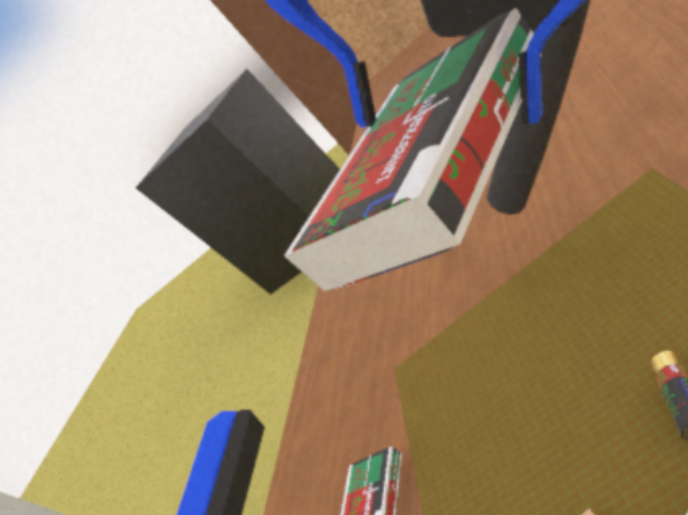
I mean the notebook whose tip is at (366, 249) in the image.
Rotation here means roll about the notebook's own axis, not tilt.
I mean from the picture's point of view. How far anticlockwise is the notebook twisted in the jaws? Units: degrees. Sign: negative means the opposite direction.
24.6

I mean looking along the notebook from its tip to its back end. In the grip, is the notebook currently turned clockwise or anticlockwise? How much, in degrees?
24.6 degrees anticlockwise

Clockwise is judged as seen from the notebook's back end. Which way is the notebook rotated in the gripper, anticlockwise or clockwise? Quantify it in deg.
24.6 degrees clockwise
